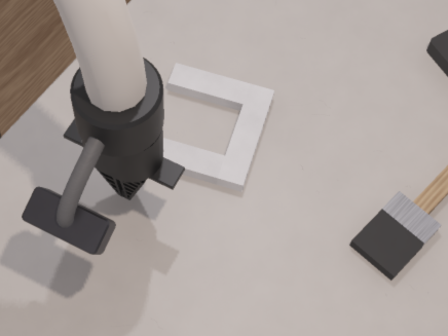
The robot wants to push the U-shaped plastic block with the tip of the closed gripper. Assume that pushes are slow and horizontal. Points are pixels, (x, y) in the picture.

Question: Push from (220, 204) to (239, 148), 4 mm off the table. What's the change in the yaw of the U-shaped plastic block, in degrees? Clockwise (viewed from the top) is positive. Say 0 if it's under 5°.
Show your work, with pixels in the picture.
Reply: In the picture, it goes mostly up.
The center of mass is at (216, 128).
The push's line passes right of the center of mass.
Pushing up, right of the center of mass, turns it counterclockwise.
Answer: -15
